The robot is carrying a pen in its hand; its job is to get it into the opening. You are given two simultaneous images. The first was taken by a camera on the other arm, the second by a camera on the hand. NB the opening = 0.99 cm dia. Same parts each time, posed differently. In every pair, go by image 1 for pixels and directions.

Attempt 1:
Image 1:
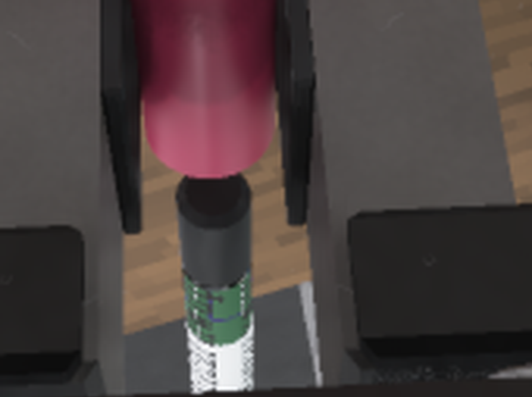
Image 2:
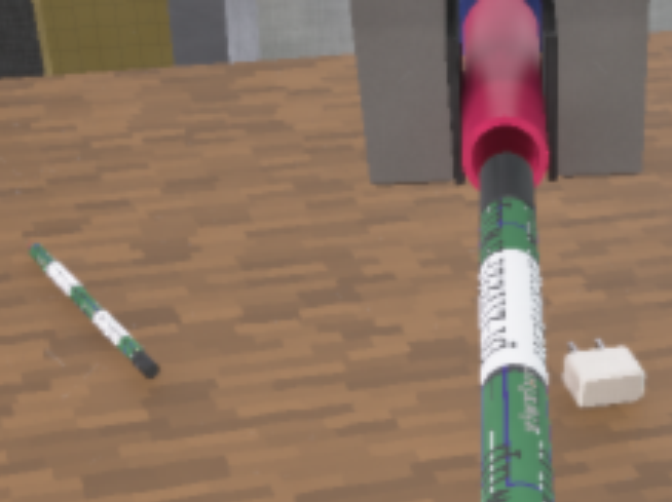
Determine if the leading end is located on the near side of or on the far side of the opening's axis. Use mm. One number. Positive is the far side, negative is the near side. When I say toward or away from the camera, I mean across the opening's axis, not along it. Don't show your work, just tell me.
-1.9
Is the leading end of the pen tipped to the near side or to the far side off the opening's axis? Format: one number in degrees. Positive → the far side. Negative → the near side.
0
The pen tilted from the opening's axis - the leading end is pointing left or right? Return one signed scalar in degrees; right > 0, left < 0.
0
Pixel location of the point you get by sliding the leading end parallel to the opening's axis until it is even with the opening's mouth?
[210, 139]
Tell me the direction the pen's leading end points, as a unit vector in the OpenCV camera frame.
[-0.04, -0.64, -0.77]

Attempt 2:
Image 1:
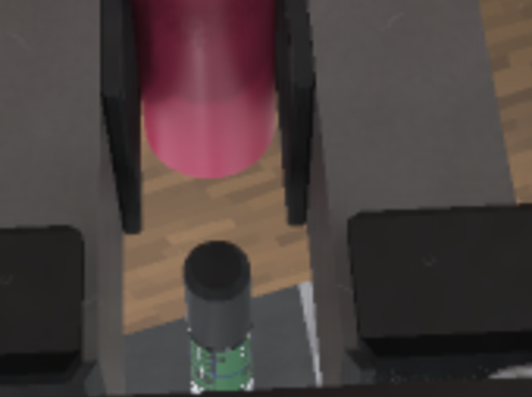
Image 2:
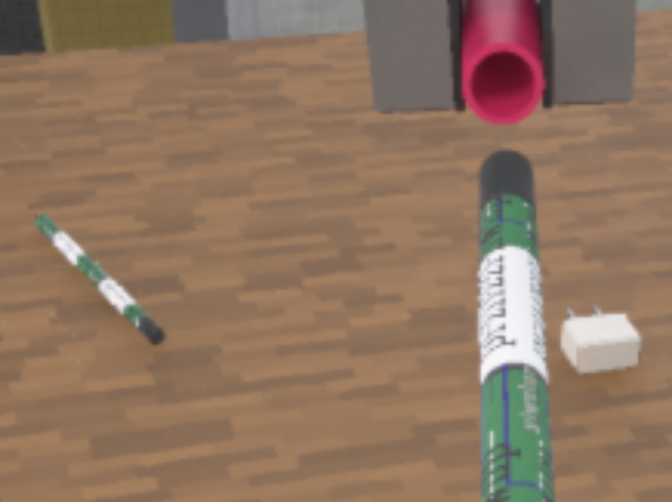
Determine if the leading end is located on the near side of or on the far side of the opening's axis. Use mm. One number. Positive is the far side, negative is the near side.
0.0
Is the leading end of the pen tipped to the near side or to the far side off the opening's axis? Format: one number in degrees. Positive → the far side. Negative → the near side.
0
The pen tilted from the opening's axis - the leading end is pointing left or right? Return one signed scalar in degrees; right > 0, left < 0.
0
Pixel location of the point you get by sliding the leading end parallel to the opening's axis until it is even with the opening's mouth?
[209, 122]
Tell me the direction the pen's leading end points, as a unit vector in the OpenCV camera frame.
[-0.04, -0.64, -0.77]

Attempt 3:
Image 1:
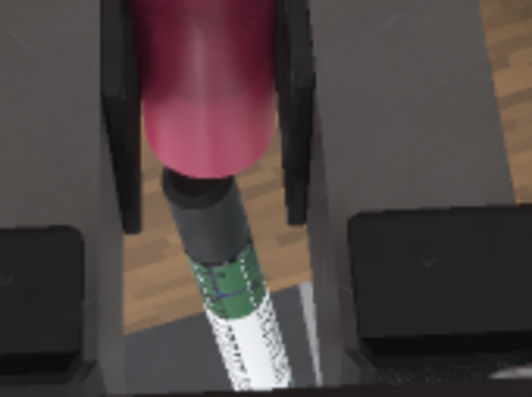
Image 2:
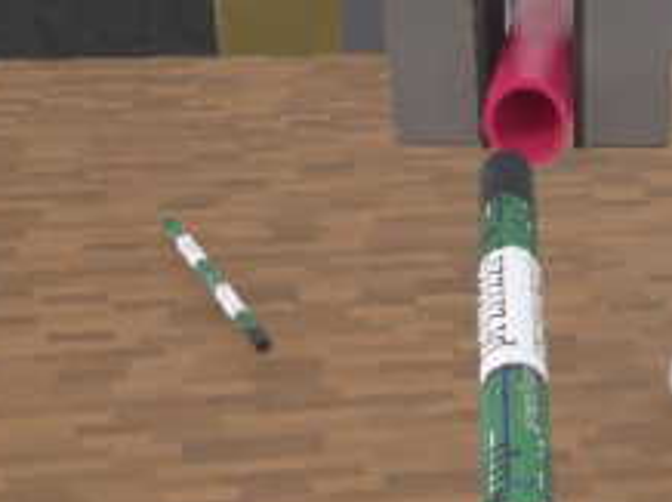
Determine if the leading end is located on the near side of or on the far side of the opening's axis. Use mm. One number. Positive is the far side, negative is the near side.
1.9
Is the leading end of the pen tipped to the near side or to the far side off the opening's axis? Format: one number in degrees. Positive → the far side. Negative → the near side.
-1
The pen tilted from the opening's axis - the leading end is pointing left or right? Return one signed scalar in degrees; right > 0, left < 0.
-7
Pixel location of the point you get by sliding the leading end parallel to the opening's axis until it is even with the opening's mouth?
[191, 106]
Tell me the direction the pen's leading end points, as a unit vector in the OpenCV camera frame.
[-0.17, -0.61, -0.77]
